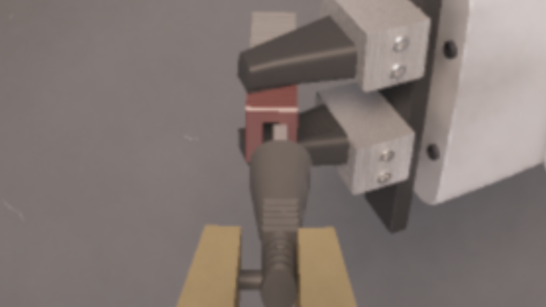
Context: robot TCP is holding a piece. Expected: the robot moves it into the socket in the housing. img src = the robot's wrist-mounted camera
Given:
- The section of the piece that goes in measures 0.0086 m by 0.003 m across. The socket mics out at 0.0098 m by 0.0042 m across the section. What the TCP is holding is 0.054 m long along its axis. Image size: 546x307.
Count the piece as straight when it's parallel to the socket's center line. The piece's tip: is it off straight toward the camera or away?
Away, by 8°.

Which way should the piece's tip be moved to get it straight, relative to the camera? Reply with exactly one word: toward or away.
toward

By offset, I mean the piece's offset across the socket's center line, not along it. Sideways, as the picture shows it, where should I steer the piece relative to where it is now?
Further left
